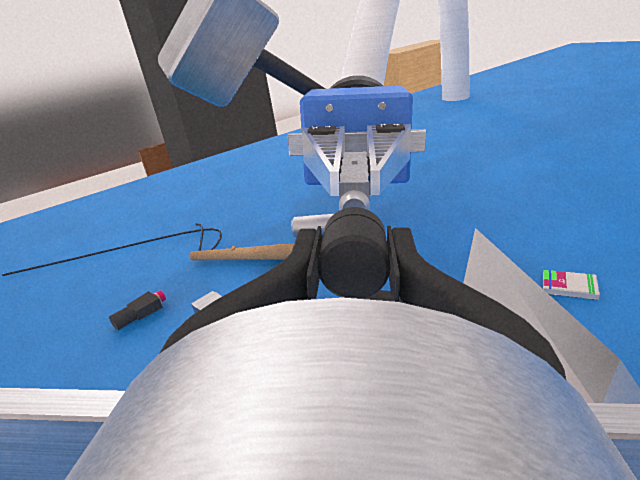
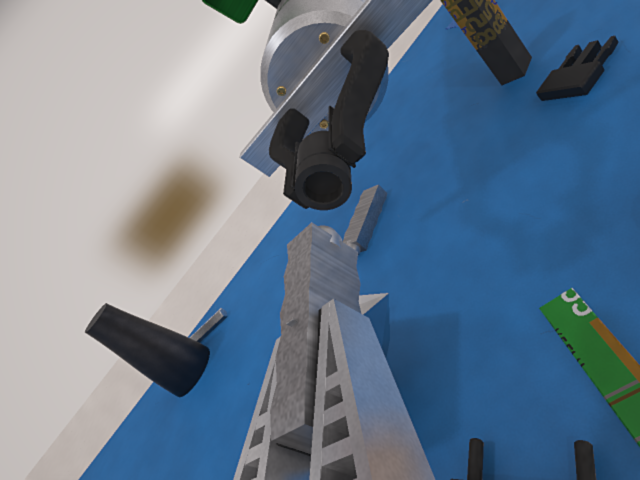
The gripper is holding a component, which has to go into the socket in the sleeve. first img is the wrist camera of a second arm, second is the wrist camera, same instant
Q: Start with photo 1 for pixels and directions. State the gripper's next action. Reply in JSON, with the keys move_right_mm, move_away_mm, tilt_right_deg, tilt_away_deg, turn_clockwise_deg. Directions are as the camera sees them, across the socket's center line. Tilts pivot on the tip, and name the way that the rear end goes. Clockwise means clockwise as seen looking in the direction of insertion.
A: {"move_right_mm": 0.3, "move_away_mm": 0.2, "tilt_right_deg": 0, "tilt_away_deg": 0, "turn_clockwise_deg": 0}
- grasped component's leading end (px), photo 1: (354, 209)
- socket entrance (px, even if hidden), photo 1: (354, 236)
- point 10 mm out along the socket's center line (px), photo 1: (354, 225)
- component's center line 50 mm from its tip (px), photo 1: (355, 174)
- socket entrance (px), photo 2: (323, 188)
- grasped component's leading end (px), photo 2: (322, 236)
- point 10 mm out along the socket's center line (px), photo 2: (323, 205)
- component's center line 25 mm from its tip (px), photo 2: (322, 299)
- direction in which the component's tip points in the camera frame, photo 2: [0.02, -0.69, 0.73]
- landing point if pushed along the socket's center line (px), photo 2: (323, 187)
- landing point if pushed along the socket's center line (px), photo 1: (353, 235)
